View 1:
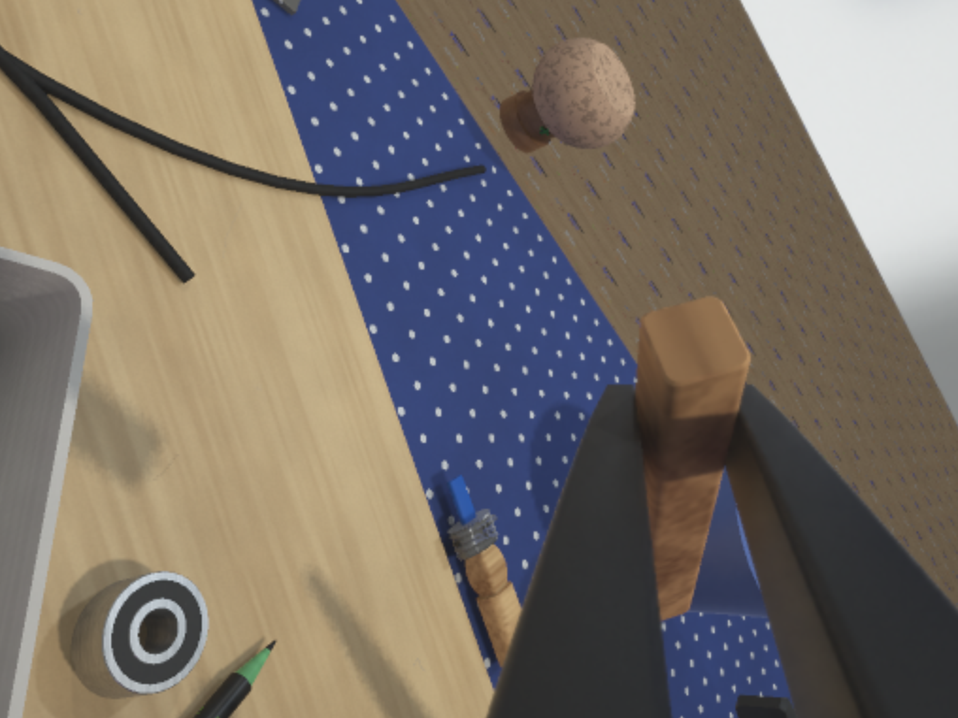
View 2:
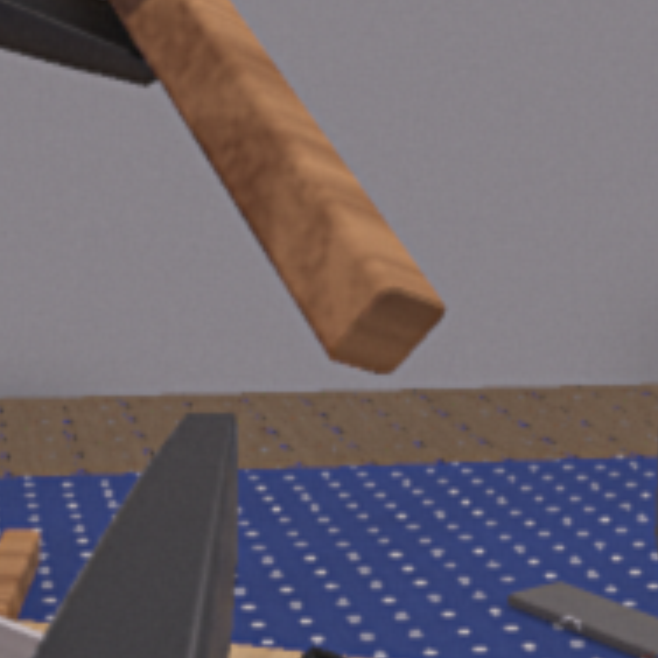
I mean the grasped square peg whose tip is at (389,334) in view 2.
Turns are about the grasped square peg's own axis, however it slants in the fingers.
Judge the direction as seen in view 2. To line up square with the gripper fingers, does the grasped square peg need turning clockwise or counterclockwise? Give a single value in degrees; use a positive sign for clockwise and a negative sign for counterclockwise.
-18
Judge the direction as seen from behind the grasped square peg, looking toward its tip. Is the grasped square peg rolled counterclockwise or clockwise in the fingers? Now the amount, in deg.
counterclockwise, 18 degrees
